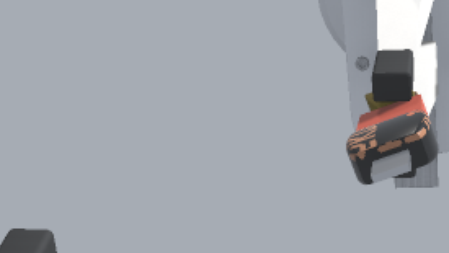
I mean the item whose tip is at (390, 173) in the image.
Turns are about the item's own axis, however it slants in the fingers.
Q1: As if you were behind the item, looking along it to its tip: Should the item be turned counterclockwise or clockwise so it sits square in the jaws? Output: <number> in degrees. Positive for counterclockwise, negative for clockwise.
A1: 16.7
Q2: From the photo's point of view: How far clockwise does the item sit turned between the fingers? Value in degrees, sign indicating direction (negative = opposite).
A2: -16.7
